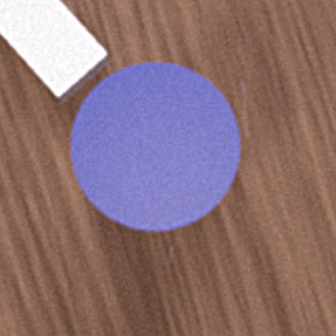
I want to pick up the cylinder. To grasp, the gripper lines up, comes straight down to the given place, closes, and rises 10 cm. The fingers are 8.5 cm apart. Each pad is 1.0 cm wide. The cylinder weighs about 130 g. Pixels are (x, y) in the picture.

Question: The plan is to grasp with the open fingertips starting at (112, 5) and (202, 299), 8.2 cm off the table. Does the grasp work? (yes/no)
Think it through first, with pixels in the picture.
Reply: Way in: clear.
The fingers overlap it by 1.5 cm from their tips.
Width at the pads: 4.3 cm
Once gripped, the pads press on it head-on.
Weight: about 130 g
Center of mass: (160, 162), 0.0 cm horizontally from the middle of where it's gripped
The pads can hold that.
Answer: yes
